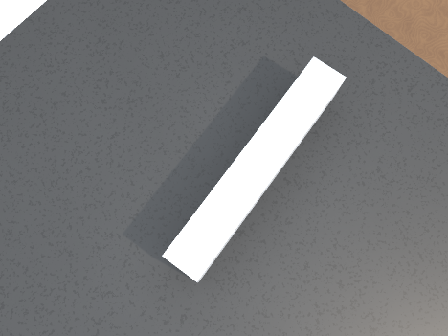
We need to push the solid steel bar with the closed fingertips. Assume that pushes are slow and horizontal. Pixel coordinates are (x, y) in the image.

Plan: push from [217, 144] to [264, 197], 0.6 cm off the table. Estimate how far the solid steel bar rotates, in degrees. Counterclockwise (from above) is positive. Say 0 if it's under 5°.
28
